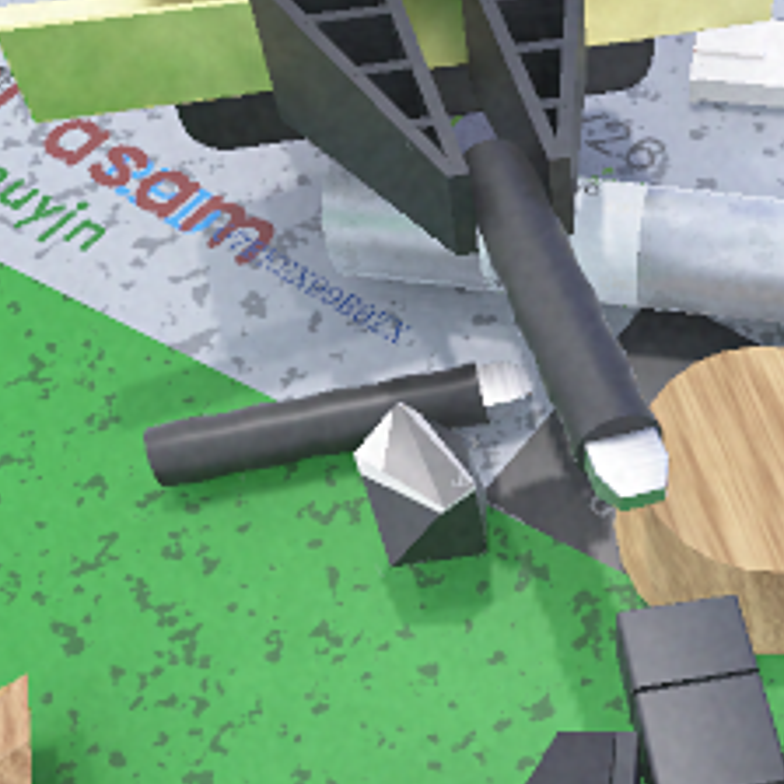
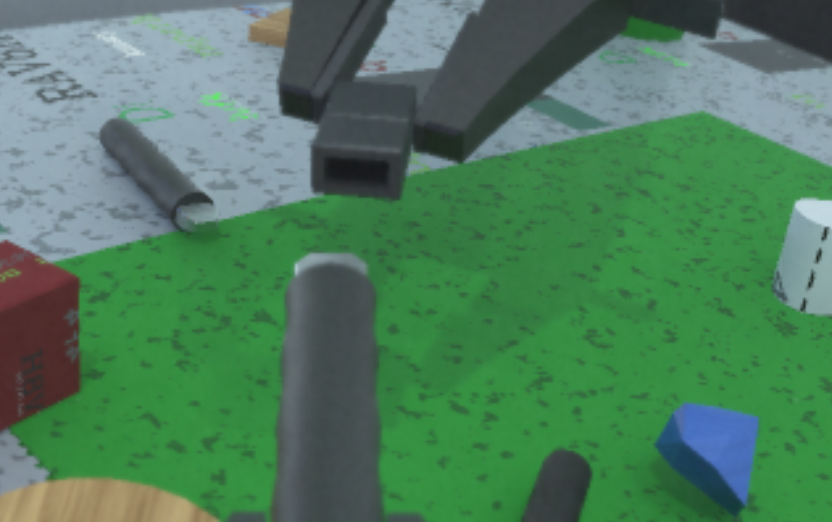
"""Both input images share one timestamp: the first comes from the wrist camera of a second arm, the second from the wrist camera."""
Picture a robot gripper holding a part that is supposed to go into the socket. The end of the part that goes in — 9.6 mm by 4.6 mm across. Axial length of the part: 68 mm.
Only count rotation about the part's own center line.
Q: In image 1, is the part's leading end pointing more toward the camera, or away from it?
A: toward

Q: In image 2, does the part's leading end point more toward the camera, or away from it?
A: away

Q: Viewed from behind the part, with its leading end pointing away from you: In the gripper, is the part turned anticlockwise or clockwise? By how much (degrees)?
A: 0 degrees
